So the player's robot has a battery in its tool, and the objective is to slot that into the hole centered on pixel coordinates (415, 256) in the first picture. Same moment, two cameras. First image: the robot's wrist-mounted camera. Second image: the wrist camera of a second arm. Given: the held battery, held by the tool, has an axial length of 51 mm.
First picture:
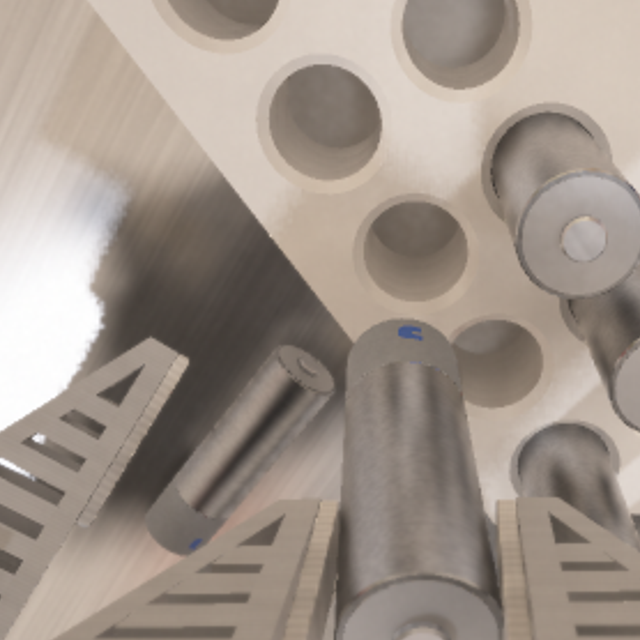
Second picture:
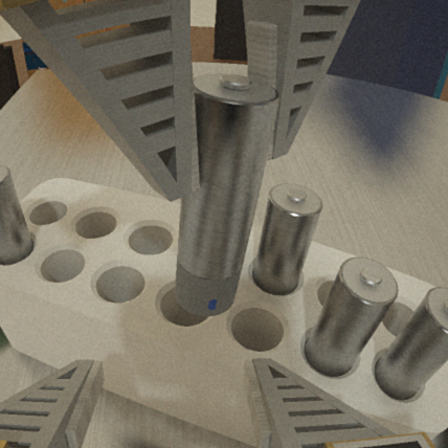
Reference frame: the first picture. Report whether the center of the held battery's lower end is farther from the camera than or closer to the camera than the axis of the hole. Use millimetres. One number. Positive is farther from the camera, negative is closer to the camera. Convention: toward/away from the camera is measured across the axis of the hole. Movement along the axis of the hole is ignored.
10.1
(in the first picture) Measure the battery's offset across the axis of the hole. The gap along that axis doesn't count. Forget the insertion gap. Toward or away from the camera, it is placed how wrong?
Too far away from the camera
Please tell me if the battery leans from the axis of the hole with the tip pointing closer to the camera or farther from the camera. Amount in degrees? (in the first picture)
closer, 1°
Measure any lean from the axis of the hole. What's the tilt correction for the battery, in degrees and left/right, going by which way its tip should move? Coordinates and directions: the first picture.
2° right
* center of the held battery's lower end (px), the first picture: x=402, y=367
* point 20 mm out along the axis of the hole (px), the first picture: x=416, y=310
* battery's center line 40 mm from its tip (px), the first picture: x=415, y=564
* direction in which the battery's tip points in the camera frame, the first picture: [-0.06, -0.50, 0.86]
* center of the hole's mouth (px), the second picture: x=186, y=302
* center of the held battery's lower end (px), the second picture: x=204, y=293
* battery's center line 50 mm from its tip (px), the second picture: x=234, y=86
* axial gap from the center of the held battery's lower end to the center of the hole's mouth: 14.8 mm
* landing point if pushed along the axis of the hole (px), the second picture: x=201, y=329
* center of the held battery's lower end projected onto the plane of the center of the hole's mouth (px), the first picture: x=402, y=323
